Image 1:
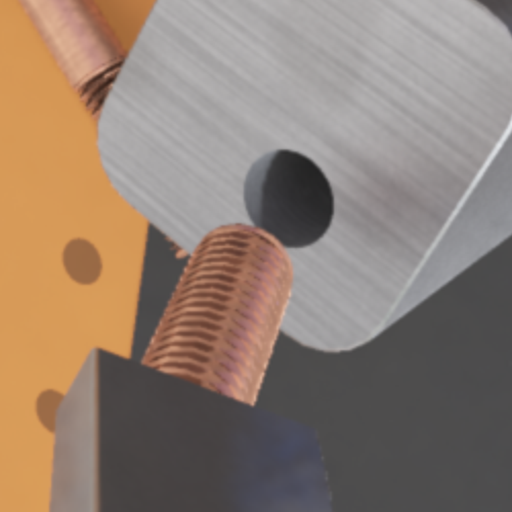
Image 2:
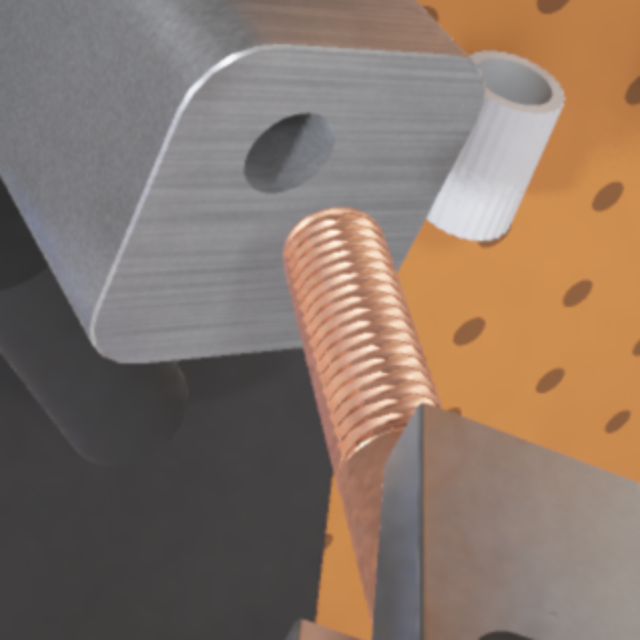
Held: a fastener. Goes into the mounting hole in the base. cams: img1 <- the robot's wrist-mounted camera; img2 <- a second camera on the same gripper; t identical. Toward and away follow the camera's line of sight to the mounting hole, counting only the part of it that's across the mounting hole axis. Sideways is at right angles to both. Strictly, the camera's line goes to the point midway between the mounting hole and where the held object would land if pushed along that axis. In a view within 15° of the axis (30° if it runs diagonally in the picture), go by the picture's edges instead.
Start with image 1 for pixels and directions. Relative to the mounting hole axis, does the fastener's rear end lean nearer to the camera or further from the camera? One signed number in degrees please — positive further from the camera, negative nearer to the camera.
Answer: -9
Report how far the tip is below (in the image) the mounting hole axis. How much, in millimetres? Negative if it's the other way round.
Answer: 4.7
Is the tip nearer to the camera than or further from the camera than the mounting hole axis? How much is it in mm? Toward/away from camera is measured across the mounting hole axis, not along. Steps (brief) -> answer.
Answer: Image 1: tip at (243, 268), mounting hole at (287, 198)
Image 2: tip at (332, 246), mounting hole at (290, 153)
Let g be the gap along the axis, d the offset away from image 1's camera, and s the offset downward in image 1
s ≈ 4.7 mm
In image 1 it looks 8.1 mm out along the axis: 0.51 g + 0.86 d - 0.02 s = 8.1
In image 2 it looks 11.4 mm out along the axis: 0.77 g - 0.15 d - 0.62 s = 11.4
Solving: g = 18.3 mm, d = -1.3 mm
Final answer: Nearer, 1.3 mm
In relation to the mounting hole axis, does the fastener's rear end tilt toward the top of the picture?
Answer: No
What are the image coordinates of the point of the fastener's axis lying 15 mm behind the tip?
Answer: (215, 337)
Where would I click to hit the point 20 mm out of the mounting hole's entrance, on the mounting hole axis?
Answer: (207, 239)
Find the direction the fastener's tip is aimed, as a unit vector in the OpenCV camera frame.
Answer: [0.27, -0.34, 0.90]
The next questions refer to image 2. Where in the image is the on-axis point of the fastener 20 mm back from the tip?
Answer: (367, 366)
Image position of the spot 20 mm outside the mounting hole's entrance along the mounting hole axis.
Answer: (369, 260)
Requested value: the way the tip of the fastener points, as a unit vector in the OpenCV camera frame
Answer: [-0.23, -0.52, 0.82]
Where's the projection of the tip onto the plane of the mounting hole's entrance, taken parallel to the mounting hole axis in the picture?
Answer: (260, 148)
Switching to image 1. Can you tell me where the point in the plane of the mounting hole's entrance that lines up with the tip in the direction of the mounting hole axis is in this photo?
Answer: (314, 227)
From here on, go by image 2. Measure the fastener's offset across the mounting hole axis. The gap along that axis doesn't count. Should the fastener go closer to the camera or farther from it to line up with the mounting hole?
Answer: Farther
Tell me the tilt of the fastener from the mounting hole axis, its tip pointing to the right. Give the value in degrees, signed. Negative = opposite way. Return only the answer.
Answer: 12
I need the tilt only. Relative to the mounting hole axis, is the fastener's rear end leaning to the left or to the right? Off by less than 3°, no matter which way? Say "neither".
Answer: Left
